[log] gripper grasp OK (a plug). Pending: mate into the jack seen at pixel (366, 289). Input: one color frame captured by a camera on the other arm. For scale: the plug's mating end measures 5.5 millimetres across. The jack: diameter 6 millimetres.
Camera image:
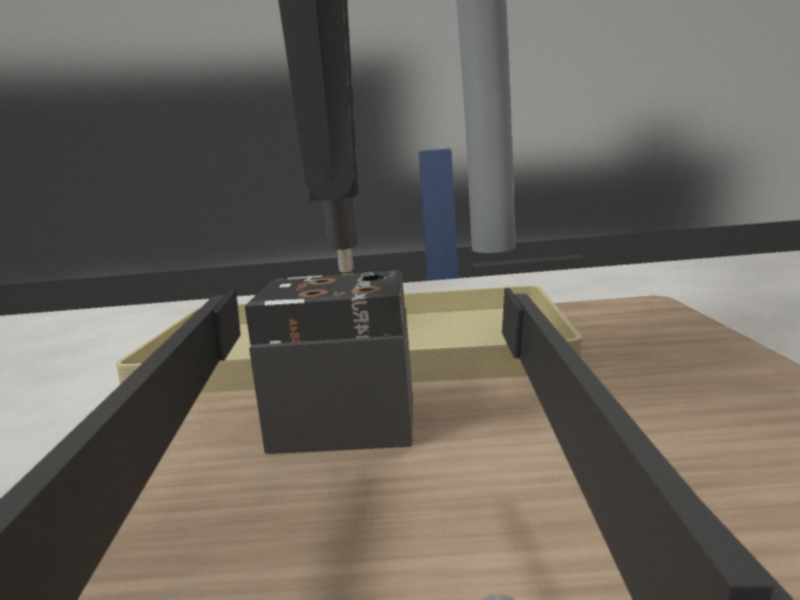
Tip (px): (346, 270)
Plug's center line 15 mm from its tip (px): (342, 234)
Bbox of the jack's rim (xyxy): [358, 287, 373, 291]
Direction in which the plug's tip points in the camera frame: [0.07, 0.88, 0.47]
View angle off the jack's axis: 77°
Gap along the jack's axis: 9.1 mm
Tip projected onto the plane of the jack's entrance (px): (348, 294)
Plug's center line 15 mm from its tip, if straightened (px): (342, 231)

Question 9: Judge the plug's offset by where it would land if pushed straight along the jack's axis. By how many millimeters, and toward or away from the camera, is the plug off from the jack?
4.7 mm toward the camera.

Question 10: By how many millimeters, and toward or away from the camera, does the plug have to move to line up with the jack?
4.7 mm away from the camera.

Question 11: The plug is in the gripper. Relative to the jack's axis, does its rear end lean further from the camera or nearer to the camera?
Nearer

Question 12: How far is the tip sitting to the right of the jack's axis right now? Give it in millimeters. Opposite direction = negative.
-6.9
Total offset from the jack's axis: 8.3 mm
